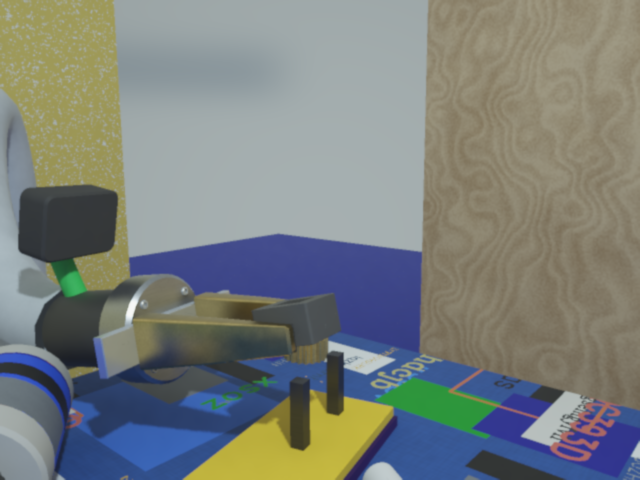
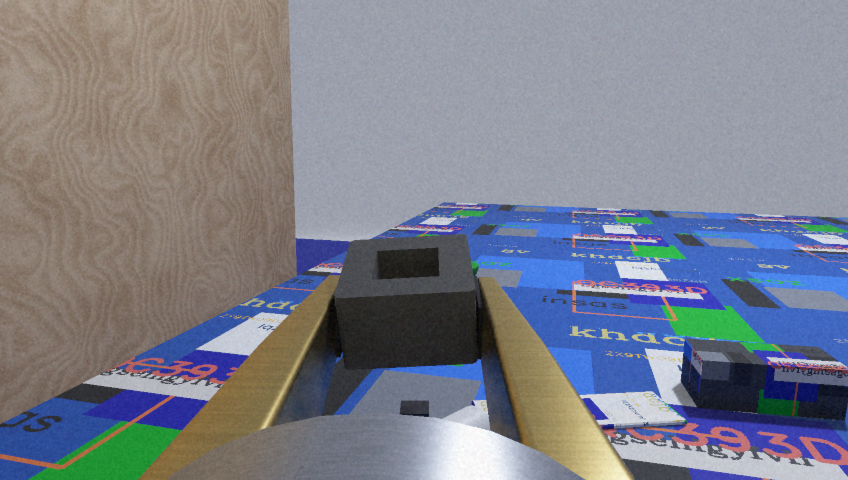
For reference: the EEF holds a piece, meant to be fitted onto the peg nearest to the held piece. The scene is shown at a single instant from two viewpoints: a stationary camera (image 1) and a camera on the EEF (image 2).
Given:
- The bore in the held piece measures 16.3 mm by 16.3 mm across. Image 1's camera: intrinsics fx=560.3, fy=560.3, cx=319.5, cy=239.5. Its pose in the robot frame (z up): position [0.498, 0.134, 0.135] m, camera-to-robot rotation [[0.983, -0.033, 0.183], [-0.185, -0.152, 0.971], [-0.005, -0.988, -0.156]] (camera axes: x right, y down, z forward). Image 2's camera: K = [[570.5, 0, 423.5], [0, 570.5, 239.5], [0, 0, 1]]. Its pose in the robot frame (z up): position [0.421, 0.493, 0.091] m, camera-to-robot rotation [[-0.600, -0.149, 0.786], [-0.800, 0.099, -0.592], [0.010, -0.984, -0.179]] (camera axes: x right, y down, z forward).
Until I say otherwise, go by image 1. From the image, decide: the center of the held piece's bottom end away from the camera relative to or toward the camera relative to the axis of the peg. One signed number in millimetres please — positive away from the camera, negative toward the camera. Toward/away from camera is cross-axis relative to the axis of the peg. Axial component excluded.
0
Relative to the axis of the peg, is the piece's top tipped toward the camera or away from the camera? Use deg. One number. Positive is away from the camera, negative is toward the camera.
+10
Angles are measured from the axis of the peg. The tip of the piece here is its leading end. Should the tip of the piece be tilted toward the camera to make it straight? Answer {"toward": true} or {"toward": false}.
{"toward": false}
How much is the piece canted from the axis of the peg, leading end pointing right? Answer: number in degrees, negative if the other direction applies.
+10
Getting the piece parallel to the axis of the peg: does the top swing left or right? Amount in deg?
Right, 10°
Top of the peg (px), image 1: (299, 380)
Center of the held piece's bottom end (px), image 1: (301, 340)
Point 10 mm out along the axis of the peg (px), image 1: (299, 361)
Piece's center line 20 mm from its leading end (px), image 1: (293, 301)
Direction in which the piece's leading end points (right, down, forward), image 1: [0.19, 0.98, -0.02]
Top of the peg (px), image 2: (414, 406)
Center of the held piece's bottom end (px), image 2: (412, 330)
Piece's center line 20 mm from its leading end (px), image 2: (406, 263)
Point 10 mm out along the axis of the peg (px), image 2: (414, 372)
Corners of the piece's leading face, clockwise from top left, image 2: (358, 302), (468, 297), (478, 364), (343, 371)
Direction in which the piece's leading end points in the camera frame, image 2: [0.06, 0.91, 0.41]
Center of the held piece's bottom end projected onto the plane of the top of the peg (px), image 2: (411, 405)
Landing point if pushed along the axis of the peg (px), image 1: (301, 380)
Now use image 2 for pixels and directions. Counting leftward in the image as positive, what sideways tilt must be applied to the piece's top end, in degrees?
-4°
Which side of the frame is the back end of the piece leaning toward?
Left
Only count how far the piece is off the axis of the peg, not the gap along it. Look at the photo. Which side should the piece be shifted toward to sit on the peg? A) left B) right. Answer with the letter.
B
